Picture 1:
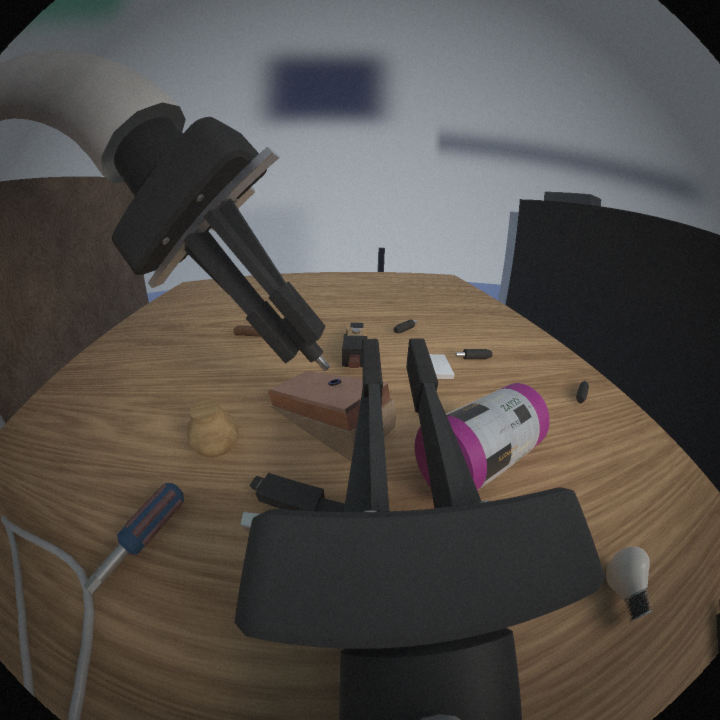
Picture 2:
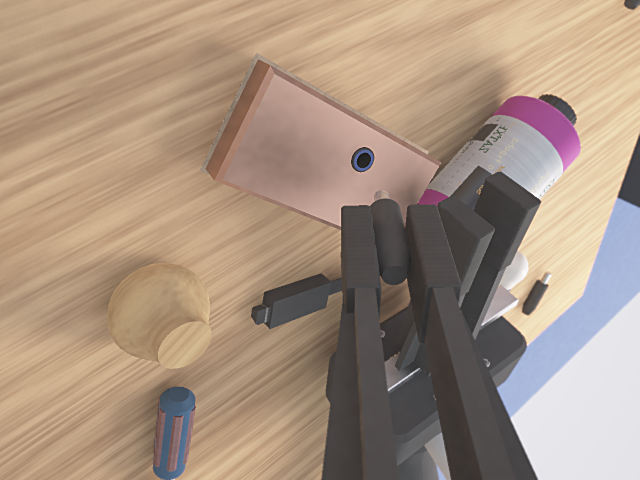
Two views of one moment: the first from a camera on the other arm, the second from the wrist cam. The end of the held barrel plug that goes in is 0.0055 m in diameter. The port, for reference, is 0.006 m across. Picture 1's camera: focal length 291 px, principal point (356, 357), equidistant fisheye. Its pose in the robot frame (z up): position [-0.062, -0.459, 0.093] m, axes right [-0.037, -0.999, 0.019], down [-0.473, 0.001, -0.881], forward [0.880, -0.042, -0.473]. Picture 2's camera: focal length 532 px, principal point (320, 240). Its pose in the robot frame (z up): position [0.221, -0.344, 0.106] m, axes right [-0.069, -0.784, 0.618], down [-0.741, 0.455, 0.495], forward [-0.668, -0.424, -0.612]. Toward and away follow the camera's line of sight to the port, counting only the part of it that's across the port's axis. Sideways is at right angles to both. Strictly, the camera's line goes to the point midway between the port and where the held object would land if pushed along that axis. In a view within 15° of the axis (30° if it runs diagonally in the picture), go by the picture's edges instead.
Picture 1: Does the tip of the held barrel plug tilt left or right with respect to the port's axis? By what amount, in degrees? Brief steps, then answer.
Tip at (327, 368)
30 mm back along its center line: (297, 334)
If it were straight, that would be at (317, 325)
The difference has a component of 20.9 px left
At about 1.57 px/mm, that's 20.9 / 1.57 = 13.3 mm
Its back end leans asin(13.3 / 30) = 26° that way, so its tip points right
Final answer: 26° right
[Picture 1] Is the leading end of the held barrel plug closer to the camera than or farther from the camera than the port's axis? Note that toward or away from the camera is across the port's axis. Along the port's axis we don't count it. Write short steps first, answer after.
Picture 1: tip at (327, 368), port at (334, 381)
Picture 2: tip at (381, 195), port at (363, 160)
Let g be the gap along the axis, d the offset away from picture 1's camera, and s the offset to the right in picture 1
s ≈ -2.6 mm
In picture 1 it looks 9.3 mm out along the axis: 0.93 g + 0.36 d = 9.3
In picture 2 it looks 12.0 mm out along the axis: 0.58 g - 0.67 d + 0.47 s = 12.0
Solving: g = 13.2 mm, d = -8.3 mm
Final answer: closer
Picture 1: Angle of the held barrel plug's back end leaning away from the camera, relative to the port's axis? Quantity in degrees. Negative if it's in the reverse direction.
0
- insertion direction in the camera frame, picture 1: [0.19, 0.93, 0.30]
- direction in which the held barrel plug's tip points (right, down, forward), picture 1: [0.60, 0.73, 0.32]
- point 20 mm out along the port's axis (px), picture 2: (392, 179)
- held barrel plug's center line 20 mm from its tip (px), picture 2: (386, 228)
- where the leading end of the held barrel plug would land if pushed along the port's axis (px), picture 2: (363, 182)
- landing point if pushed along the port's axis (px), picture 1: (331, 386)
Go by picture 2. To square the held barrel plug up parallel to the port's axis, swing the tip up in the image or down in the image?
down
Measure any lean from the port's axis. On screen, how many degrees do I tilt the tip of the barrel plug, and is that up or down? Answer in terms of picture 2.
22°, down
